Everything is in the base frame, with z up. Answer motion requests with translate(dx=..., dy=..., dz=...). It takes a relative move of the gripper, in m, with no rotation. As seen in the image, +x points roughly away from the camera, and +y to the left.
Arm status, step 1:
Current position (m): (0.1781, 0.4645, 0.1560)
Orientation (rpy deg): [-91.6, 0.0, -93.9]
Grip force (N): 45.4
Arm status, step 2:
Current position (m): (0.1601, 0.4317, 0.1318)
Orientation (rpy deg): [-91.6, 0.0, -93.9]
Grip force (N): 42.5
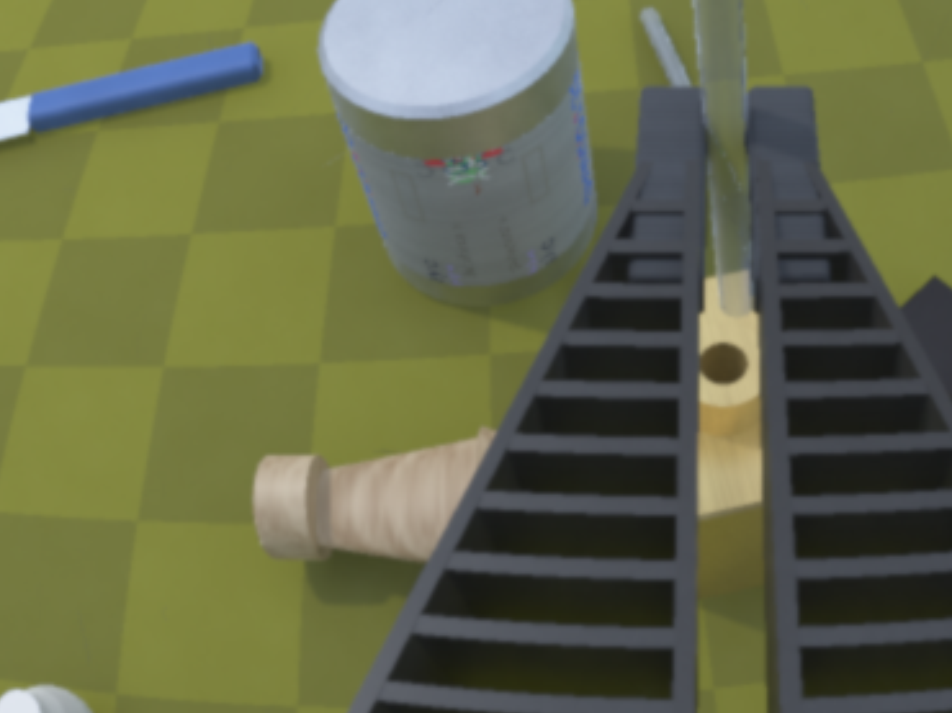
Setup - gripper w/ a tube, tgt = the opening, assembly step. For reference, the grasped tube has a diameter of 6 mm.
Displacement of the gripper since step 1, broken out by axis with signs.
(-0.0180, -0.0328, -0.0242)
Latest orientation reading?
[-91.6, 0.0, -93.9]
